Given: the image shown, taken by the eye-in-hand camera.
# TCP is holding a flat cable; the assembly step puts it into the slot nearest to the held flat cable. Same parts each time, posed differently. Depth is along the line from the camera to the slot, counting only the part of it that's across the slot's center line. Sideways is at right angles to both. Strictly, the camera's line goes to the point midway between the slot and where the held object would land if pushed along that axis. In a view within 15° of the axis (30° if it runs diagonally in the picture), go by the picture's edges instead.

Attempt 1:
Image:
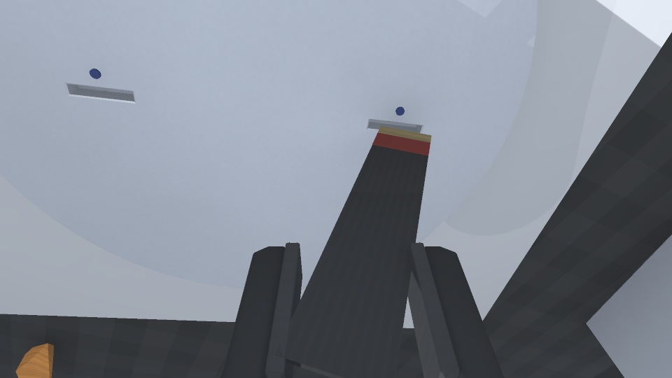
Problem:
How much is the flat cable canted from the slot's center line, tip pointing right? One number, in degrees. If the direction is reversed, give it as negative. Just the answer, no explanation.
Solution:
16
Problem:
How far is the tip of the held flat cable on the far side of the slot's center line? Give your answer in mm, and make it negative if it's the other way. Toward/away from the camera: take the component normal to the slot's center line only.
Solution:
1
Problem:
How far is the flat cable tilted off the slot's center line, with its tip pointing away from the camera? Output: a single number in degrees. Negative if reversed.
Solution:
12
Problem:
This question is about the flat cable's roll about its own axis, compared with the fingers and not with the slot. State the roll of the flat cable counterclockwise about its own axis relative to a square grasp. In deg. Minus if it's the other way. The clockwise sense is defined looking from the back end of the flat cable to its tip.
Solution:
-5
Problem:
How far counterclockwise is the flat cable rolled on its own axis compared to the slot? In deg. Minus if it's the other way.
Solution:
4

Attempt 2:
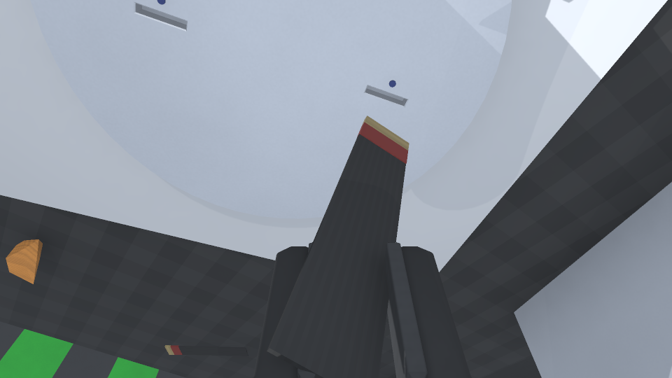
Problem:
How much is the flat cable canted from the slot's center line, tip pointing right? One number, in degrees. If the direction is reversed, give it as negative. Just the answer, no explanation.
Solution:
10
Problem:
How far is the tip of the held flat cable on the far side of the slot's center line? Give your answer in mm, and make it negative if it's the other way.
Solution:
-4
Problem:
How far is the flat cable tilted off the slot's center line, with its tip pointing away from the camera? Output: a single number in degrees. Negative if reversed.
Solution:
8
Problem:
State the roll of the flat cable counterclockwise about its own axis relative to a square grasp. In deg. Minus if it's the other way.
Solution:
-30
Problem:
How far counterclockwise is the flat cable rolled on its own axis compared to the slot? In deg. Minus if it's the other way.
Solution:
-10

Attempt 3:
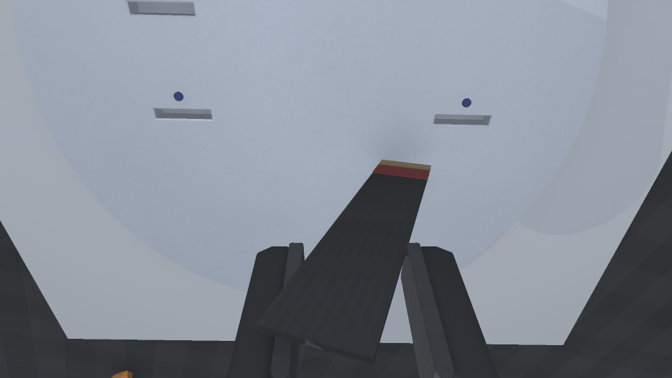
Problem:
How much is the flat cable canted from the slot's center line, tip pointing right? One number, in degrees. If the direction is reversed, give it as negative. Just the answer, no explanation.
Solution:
10
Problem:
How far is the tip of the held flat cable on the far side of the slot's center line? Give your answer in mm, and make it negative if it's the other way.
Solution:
1
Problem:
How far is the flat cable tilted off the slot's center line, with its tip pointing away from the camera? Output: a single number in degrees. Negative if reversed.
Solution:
19
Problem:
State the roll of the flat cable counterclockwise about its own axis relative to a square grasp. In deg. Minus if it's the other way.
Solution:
-2
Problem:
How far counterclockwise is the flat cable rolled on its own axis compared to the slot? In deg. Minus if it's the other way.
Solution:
1

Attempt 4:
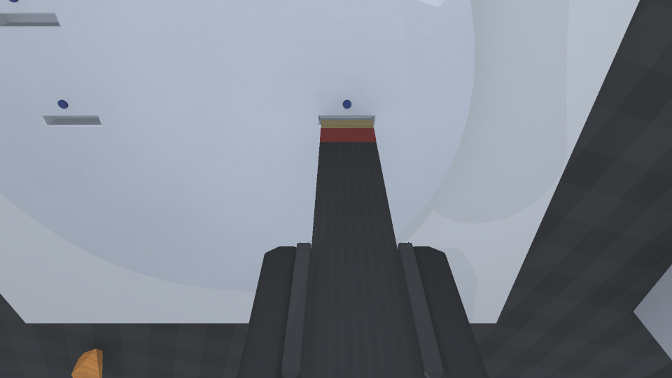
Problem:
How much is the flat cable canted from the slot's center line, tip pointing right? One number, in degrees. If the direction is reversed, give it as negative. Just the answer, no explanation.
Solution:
0
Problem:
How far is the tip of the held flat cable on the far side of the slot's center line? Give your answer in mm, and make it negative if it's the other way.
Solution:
0
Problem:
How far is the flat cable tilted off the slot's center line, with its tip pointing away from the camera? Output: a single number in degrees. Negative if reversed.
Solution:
0
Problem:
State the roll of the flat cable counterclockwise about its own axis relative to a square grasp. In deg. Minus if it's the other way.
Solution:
0
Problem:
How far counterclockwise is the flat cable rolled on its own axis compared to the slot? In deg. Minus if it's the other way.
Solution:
0

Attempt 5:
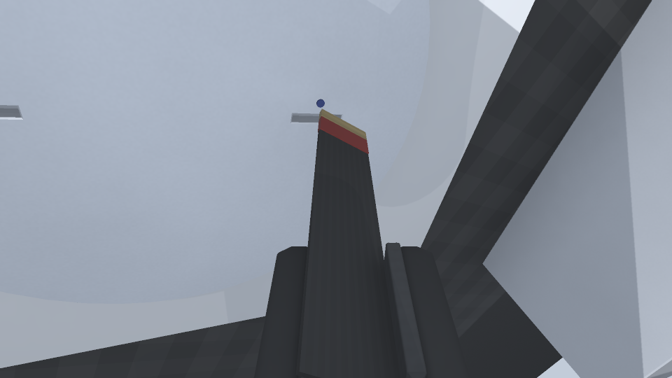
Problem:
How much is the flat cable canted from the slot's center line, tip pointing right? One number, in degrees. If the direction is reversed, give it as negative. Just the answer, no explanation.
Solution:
15
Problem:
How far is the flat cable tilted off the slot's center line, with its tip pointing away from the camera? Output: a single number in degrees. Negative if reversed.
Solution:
14
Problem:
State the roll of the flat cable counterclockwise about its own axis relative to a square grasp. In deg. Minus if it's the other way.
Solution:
-30
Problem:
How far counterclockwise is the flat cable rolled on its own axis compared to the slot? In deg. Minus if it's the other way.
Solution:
-19

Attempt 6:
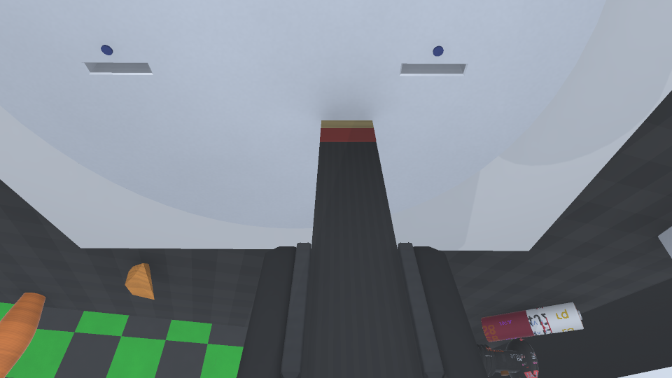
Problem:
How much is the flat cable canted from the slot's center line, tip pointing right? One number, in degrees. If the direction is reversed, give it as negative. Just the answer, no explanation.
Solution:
-4
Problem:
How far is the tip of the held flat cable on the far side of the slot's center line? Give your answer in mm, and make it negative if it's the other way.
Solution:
9
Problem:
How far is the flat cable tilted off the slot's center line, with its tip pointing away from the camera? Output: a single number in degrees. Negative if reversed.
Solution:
16
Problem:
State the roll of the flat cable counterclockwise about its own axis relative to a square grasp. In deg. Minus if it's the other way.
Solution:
0
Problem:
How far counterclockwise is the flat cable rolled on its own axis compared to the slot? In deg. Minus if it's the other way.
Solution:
0

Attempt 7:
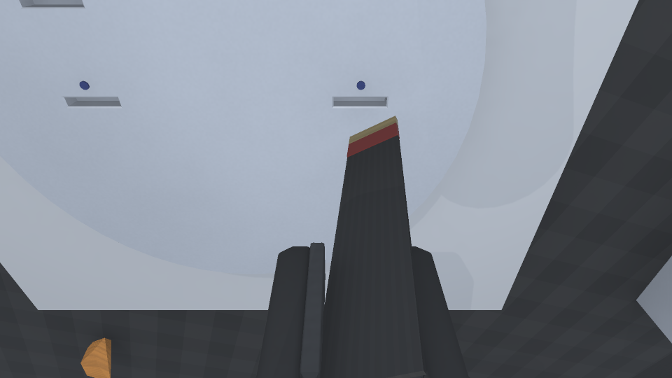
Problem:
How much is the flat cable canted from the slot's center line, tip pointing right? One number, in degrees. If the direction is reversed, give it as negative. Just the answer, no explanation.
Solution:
5
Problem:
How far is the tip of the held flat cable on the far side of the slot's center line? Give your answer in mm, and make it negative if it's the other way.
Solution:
5
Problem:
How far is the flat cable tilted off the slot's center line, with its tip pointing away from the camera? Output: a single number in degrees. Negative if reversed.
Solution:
3
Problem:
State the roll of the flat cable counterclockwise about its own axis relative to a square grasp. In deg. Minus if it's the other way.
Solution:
29
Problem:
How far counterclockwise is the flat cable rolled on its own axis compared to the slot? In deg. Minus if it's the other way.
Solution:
29
